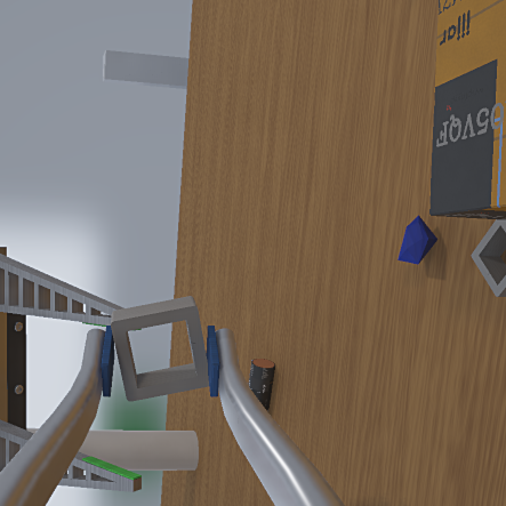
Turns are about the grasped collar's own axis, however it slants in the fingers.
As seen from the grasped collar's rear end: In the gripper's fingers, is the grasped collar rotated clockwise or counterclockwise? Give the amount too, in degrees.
10.5° counterclockwise
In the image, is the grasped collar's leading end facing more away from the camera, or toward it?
away
